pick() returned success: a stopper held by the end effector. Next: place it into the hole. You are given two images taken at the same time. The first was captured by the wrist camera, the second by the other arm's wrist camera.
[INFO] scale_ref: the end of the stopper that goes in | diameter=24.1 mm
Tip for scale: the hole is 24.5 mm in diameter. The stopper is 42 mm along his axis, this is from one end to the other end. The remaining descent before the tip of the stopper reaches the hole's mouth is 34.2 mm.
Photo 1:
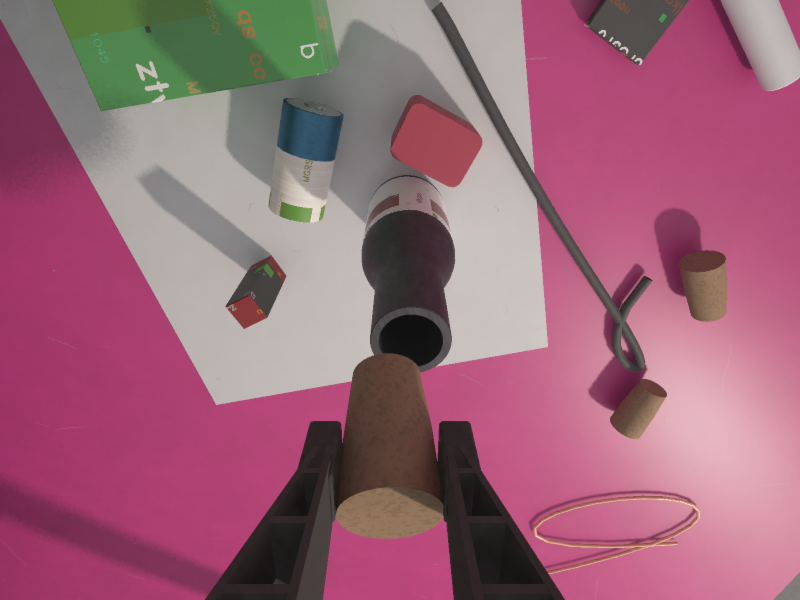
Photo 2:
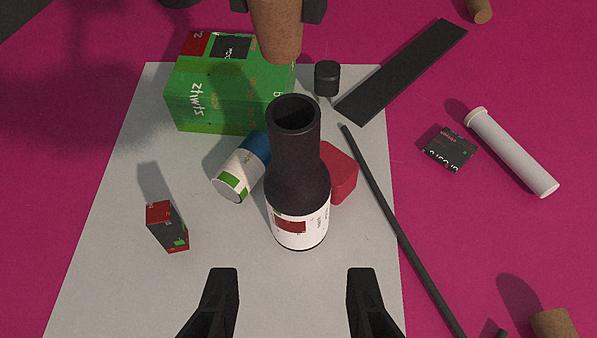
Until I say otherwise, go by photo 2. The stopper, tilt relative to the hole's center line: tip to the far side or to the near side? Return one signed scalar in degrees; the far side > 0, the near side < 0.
10

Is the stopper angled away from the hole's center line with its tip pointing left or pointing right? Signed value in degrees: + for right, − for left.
1

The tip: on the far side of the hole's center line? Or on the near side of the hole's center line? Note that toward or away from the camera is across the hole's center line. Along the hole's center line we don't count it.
Far side

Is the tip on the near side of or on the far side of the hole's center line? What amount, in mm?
Far side, 13.0 mm
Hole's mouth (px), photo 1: [410, 341]
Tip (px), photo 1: [386, 377]
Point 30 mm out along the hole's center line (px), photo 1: [412, 395]
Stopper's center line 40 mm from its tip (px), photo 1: [390, 505]
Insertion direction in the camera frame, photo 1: [0.01, -0.51, 0.86]
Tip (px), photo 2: [280, 48]
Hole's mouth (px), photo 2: [293, 112]
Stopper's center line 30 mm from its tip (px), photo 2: [275, 1]
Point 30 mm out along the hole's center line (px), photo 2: [290, 72]
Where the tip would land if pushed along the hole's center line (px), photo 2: [284, 96]
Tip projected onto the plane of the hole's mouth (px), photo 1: [389, 317]
